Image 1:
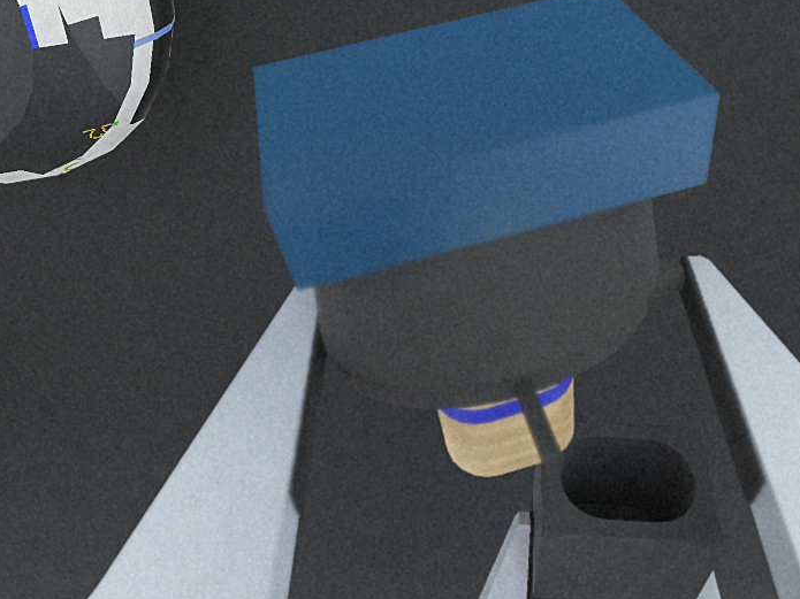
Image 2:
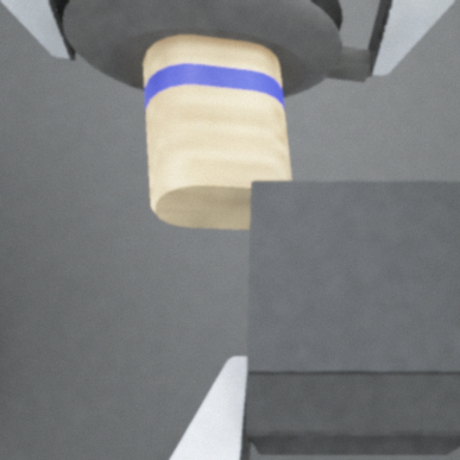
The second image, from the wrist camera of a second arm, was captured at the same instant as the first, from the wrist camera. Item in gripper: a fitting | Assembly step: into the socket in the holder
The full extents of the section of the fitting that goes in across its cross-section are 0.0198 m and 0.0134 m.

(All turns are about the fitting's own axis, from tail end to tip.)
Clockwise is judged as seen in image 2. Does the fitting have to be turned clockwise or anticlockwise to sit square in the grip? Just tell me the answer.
Anticlockwise
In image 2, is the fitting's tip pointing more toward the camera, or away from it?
Toward
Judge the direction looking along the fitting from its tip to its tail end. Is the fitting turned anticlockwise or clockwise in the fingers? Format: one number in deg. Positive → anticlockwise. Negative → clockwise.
-13
